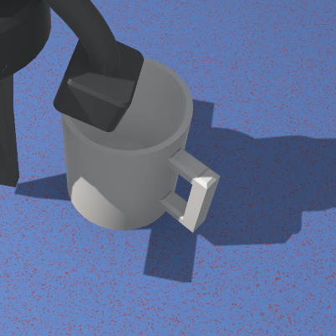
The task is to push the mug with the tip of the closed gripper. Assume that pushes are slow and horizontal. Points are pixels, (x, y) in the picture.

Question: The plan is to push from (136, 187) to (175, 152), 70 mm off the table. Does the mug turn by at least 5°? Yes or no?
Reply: Yes
